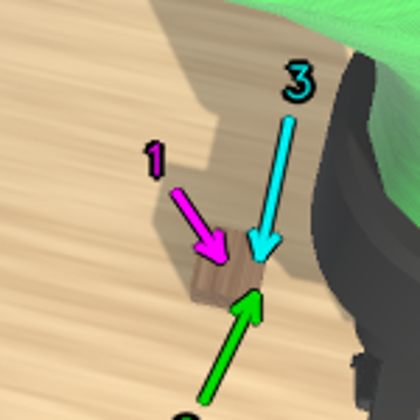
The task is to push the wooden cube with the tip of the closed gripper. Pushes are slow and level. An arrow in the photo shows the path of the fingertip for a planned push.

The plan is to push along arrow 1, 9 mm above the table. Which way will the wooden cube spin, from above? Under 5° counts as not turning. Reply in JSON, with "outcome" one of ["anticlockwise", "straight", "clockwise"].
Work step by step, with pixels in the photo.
The push goes from (176, 193) to (221, 259).
In the photo, it goes mostly down.
The center of mass is at (230, 270).
The push's line passes through the center of mass.
Pushing down, through the center of mass, slides it with almost no turn.
Answer: {"outcome": "straight"}
